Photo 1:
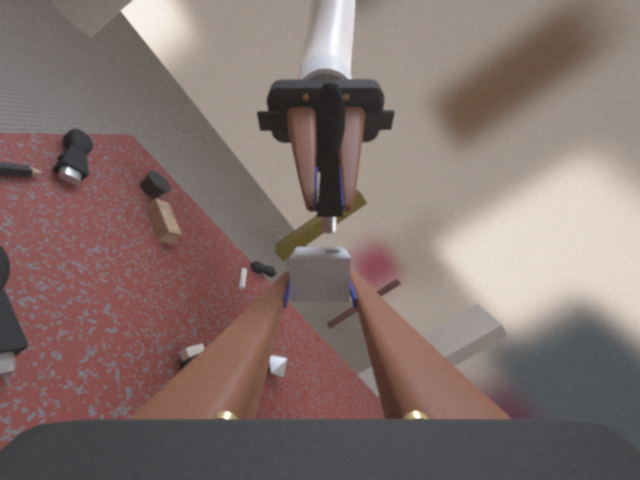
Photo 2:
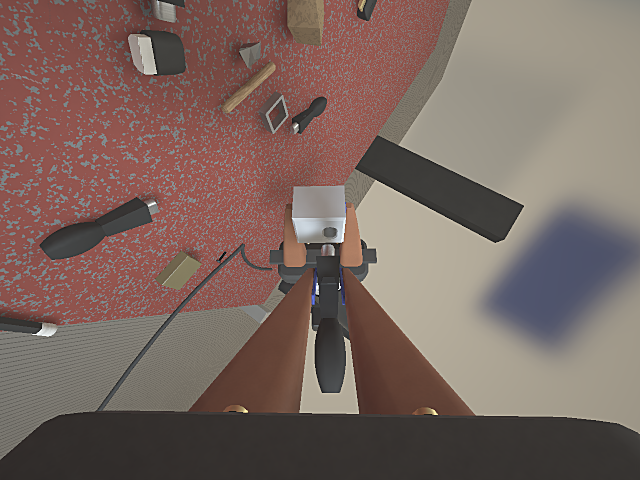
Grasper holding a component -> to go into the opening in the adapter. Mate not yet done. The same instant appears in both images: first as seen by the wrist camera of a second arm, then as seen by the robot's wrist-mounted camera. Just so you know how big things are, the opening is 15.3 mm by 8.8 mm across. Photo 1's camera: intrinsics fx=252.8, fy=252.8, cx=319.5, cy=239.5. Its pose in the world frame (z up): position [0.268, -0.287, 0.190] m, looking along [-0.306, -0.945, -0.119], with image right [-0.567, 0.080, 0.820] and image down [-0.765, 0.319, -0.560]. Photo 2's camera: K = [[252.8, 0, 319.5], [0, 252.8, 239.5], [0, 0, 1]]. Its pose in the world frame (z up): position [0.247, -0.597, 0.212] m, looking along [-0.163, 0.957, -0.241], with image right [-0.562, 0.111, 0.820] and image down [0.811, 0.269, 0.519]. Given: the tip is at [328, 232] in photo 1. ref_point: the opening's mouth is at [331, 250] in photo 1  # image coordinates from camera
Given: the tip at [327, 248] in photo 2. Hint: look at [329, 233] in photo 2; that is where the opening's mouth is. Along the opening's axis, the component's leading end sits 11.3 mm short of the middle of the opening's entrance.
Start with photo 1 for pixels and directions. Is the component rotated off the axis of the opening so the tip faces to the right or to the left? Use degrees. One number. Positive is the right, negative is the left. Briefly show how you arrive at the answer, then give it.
Tip at [328, 232]
50 mm back along its center line: [329, 147]
If it were straight, that would be at [329, 147]
The difference has a component of 0.7 px to the right
At about 1.71 px/mm, that's 0.7 / 1.71 = 0.4 mm
Its back end leans asin(0.4 / 50) = 0° that way
So: 0
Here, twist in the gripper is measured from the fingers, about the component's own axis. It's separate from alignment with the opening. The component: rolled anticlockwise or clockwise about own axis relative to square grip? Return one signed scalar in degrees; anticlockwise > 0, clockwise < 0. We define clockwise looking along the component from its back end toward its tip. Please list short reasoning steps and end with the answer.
Across its tip, its midline runs from [322, 232] to [335, 232]
Square in the fingers, that would run from [322, 232] to [335, 232]
So it's rolled about 0°
So: 0
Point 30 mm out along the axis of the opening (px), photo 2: [330, 274]
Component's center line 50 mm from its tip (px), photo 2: [329, 326]
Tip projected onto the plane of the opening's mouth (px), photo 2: [327, 233]
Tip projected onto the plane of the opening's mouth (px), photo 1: [328, 251]
